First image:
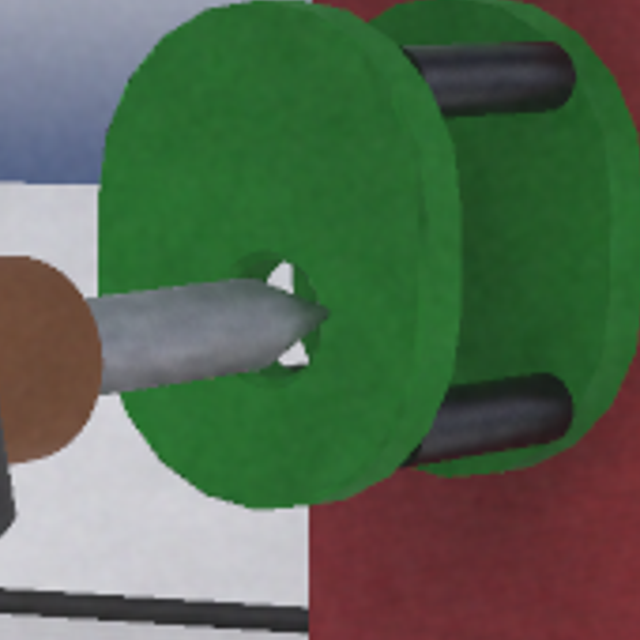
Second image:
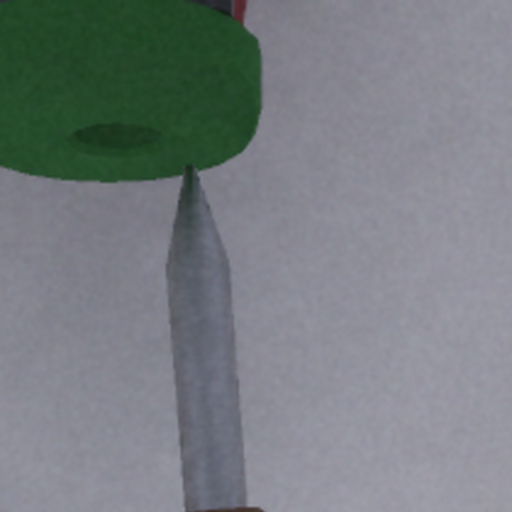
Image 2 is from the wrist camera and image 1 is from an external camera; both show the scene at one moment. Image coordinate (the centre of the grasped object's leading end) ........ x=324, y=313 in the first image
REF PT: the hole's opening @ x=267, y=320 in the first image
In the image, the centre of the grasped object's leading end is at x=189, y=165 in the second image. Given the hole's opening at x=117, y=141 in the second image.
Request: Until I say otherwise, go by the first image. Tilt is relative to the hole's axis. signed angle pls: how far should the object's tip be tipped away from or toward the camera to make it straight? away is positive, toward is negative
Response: -5°

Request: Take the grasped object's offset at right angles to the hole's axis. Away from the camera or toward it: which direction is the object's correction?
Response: Away from the camera.

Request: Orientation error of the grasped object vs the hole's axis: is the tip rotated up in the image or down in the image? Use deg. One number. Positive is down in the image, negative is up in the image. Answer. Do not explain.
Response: -1
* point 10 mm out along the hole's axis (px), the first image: x=172, y=331
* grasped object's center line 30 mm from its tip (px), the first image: x=55, y=352
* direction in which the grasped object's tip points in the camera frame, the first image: [0.50, -0.01, 0.86]
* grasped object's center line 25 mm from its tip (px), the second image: x=211, y=439
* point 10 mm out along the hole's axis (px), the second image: x=117, y=251
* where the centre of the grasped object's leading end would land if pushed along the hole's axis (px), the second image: x=189, y=137
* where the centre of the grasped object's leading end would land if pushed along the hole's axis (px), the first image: x=347, y=310
